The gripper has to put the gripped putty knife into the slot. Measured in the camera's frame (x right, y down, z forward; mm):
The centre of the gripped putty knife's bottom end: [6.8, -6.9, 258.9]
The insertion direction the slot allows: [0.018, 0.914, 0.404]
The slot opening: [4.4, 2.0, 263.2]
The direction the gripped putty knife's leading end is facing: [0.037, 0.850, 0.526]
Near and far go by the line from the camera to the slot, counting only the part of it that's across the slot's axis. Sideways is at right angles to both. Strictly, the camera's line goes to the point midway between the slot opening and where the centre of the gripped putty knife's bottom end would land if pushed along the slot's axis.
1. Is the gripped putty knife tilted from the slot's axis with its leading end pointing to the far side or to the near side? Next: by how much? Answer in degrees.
8° to the far side

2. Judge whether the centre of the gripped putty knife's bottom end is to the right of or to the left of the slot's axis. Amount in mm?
2.6 mm right

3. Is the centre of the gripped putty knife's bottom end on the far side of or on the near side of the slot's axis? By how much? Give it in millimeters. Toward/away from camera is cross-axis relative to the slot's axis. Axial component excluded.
0.3 mm to the near side

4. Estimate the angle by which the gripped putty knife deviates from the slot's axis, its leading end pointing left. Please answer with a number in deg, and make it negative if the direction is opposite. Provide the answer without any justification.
-1
